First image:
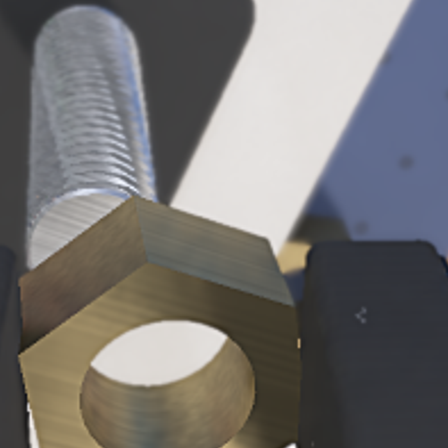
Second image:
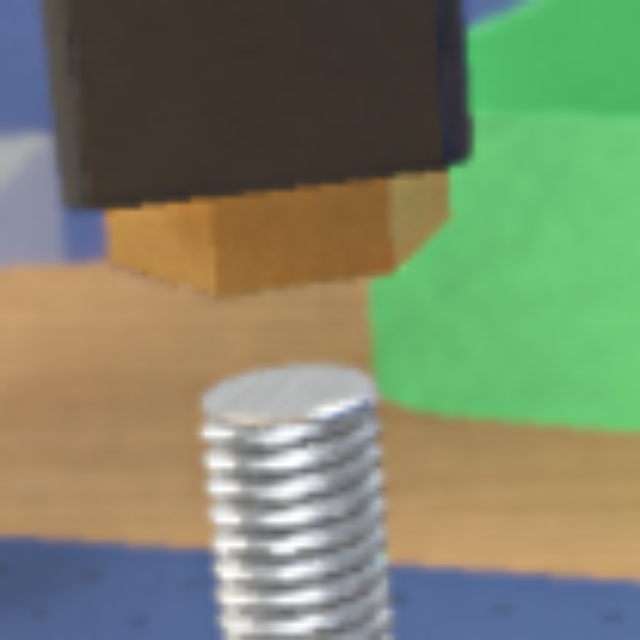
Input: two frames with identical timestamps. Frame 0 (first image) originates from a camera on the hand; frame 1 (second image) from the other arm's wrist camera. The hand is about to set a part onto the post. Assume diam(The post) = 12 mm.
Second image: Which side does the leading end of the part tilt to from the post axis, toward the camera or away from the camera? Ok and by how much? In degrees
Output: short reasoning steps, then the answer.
If it were straight, the part would be seen about 75° from end-on
It's seen about 73° from end-on
Its tail end leans 75 - 73 = 2° toward the camera, so its leading end points away from the camera
=> 2° away

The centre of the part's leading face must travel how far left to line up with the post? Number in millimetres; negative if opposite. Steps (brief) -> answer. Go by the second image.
Leading end at (280, 246), post at (288, 390)
Gap along the axis ≈ 10.9 mm
Pushed straight on, it lands at (292, 408)
Its miss has a component of 2.2 px right
Scale that way ≈ 15.31 px/mm
Offset = 2.2 / 15.31 = 0.1 mm
=> +0.1

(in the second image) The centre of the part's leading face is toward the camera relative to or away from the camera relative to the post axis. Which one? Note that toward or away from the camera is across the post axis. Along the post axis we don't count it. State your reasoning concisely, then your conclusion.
The second image: leading end at (280, 246), post at (288, 390)
The first image: leading end at (152, 318), post at (94, 250)
Let g be the gap along the axis, d the offset away from the second image's camera, and s the offset to the right in the second image
s ≈ 0.1 mm
In the second image it looks 9.2 mm out along the axis: 0.96 g + 0.28 d = 9.2
In the first image it looks 4.2 mm across the axis (right is positive): -1.0 d + 0.03 s = 4.2
Solving: g = 10.8 mm, d = -4.2 mm
=> Toward
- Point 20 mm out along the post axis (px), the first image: (101, 393)
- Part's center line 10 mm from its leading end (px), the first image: (167, 394)
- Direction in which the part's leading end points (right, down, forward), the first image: [-0.14, -0.45, 0.88]
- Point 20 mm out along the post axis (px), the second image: (266, 91)
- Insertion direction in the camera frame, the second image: [0.14, 0.90, 0.41]
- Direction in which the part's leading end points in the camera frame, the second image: [0.13, 0.88, 0.46]
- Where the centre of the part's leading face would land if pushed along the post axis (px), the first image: (144, 247)
